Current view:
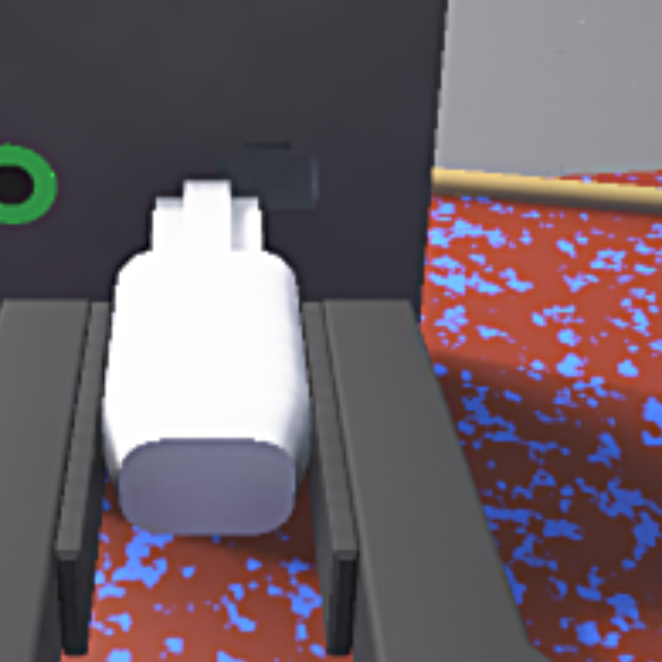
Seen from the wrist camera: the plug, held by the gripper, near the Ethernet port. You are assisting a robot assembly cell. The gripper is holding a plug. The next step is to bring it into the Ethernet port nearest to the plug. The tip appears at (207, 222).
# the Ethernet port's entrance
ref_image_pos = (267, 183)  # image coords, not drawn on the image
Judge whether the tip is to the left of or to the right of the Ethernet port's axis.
Left
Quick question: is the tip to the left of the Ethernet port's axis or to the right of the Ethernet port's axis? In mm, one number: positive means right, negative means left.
-7.4
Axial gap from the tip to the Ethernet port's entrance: 8.7 mm
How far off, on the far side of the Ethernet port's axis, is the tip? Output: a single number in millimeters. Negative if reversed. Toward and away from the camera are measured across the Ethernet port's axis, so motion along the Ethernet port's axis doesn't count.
-0.4
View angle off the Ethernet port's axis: 31.1 degrees
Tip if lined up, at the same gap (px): (271, 222)
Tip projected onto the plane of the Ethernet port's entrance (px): (207, 183)
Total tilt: 0.0 degrees
